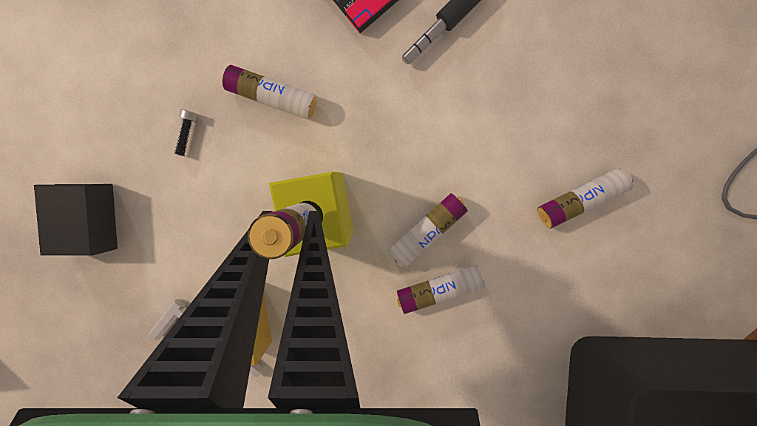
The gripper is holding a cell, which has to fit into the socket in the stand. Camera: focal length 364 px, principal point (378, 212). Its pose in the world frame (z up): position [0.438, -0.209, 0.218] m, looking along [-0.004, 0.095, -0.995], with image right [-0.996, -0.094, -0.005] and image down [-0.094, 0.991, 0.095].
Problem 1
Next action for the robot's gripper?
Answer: It's lined up and straight, so slide it straight in.

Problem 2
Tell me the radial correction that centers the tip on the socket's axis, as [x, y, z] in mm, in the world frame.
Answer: [0.0, -0.1, 0.0]

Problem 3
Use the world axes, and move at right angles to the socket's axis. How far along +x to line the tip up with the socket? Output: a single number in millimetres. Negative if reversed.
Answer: 0

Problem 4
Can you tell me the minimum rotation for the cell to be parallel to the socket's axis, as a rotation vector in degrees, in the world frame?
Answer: [0, 0, 0]

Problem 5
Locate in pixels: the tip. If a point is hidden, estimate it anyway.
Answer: (303, 218)

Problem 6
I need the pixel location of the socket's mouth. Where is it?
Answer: (307, 216)

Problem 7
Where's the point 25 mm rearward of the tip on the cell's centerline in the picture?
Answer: (289, 226)

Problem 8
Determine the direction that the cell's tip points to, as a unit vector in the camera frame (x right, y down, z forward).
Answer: [0.00, -0.09, 1.00]

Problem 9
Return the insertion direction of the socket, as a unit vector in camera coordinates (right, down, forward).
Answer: [0.01, -0.09, 1.00]

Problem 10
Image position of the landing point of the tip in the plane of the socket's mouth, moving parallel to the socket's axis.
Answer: (307, 216)

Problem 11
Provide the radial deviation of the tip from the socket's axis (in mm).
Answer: 0
